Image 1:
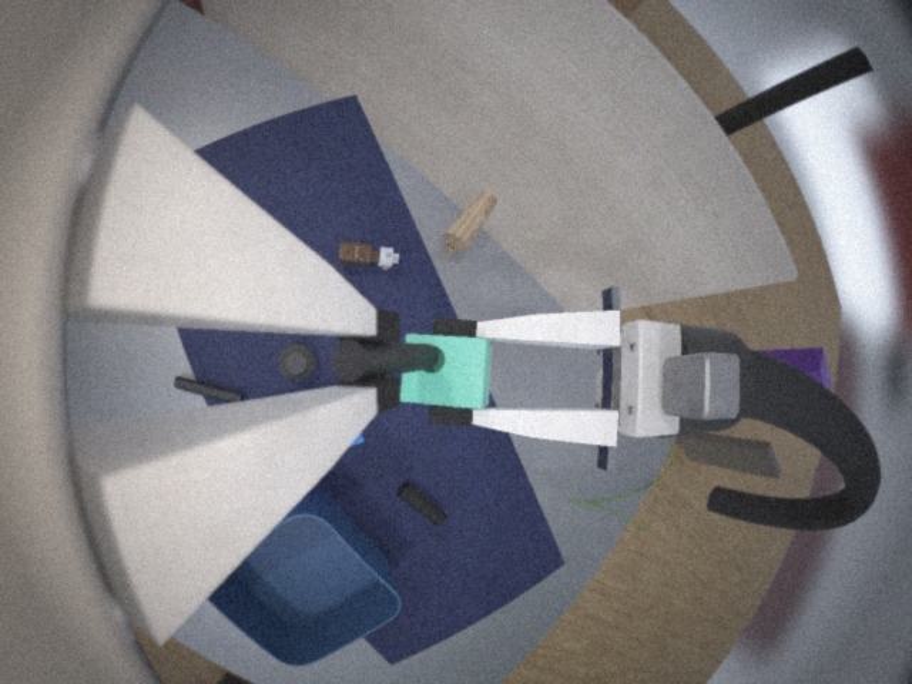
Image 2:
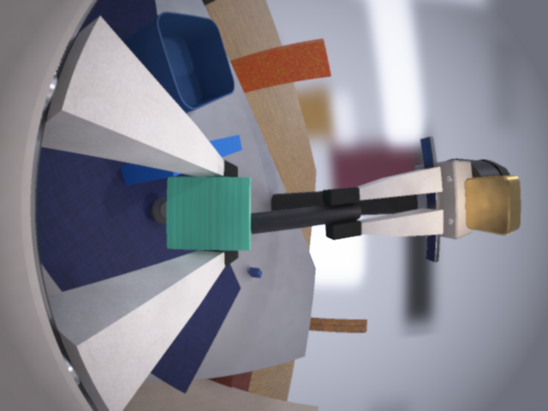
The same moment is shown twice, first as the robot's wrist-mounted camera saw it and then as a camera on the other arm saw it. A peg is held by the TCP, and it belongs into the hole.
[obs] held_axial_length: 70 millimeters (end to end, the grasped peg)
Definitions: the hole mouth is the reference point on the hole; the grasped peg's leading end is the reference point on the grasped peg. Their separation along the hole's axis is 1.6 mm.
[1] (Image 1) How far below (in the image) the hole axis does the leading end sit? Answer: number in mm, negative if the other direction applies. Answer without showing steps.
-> -1.2
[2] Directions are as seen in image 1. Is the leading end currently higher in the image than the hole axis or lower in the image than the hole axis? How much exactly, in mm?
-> 1.2 mm higher
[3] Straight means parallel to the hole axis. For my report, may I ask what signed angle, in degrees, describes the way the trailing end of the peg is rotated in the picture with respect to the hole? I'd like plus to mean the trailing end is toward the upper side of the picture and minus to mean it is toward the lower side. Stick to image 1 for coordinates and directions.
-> -5.8°
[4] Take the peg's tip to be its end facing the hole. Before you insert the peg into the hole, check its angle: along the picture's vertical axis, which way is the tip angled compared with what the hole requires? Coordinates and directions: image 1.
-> Up
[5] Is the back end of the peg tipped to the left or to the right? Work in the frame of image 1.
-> left
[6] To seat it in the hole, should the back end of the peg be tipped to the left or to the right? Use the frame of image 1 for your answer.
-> right
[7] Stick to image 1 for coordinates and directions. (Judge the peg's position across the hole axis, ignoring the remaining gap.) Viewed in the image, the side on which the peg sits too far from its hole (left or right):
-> Left
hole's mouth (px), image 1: (431, 359)
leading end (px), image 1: (426, 356)
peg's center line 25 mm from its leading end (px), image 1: (406, 357)
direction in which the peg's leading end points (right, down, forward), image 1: [0.24, 0.02, 0.97]
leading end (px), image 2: (250, 223)
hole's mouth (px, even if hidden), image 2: (248, 222)
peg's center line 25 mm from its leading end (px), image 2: (293, 218)
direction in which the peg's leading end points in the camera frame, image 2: [-0.97, 0.10, -0.22]
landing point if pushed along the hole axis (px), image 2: (248, 223)
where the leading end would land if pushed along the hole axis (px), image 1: (427, 356)
